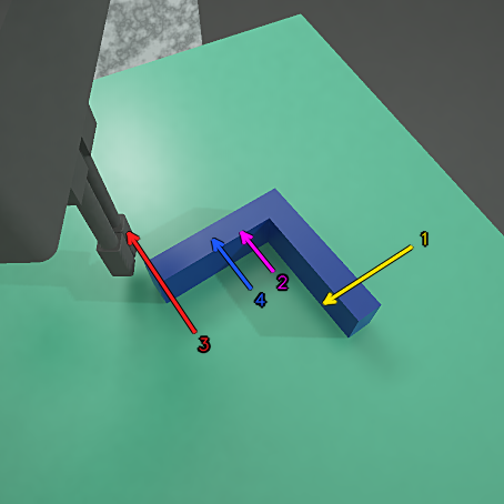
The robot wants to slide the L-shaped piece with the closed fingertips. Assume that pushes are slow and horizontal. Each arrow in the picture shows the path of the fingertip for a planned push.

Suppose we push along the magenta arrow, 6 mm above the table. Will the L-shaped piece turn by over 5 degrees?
No.
